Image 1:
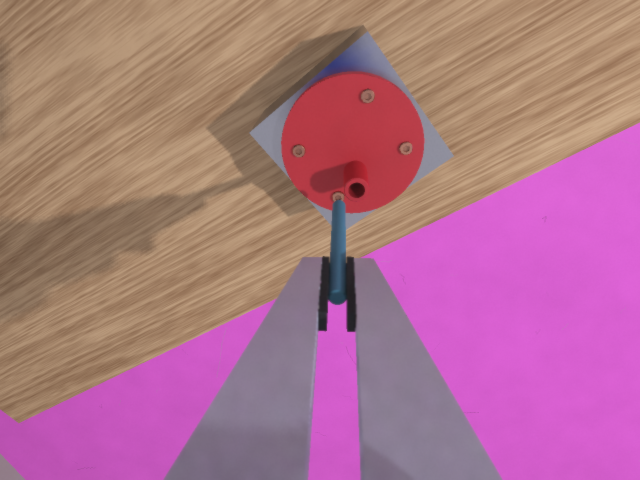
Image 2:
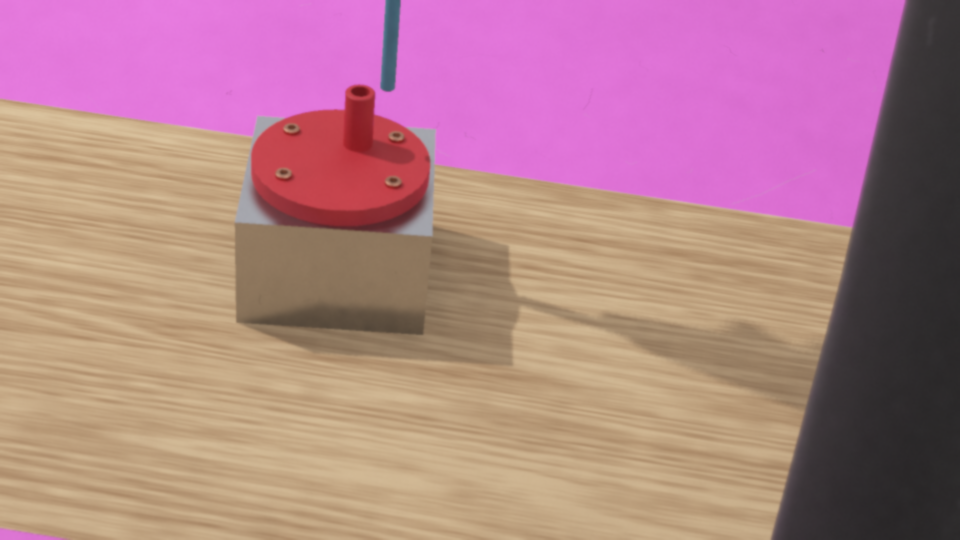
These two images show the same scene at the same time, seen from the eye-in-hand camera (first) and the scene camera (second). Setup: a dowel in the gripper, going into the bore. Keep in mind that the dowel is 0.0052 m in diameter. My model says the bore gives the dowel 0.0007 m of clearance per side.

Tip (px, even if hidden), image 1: [338, 205]
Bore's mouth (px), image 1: [356, 190]
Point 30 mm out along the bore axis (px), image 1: [359, 224]
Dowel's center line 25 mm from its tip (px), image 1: [338, 235]
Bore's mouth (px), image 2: [360, 91]
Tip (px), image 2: [387, 88]
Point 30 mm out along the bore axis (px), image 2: [364, 12]
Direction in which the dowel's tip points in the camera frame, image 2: [-0.09, 0.78, 0.62]
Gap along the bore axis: 2 mm
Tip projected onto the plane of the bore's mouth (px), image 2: [387, 93]
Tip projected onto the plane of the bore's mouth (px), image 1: [339, 203]

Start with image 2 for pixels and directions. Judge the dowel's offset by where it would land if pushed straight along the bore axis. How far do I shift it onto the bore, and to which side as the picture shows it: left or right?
9 mm to the left

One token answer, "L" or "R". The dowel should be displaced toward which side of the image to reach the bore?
L

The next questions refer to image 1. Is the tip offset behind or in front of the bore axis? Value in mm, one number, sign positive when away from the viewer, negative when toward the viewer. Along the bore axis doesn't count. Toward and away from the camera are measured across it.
+5

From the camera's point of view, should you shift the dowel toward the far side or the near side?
The near side
